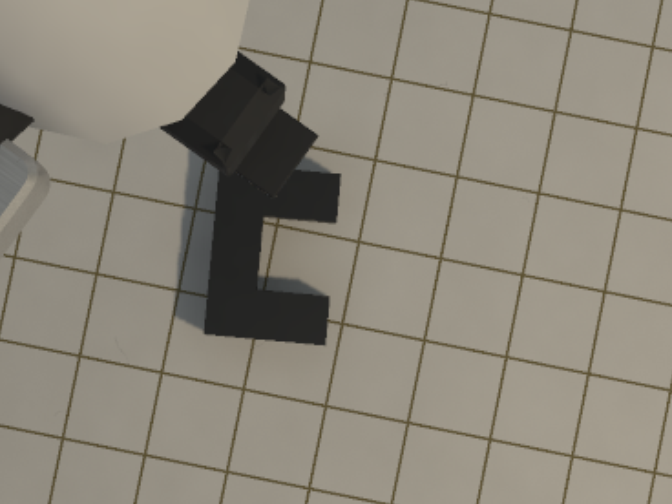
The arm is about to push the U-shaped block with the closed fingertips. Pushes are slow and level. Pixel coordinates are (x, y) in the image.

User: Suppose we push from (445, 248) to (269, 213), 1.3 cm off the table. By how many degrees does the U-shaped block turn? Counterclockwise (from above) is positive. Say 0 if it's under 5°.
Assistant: 20
